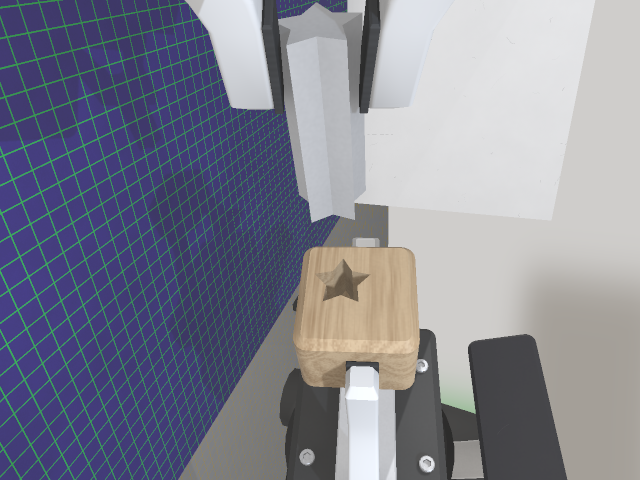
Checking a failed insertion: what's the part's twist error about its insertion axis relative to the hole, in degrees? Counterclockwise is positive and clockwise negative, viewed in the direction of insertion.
5.0°
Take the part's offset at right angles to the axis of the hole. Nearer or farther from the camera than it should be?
nearer
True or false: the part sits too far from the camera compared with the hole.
False
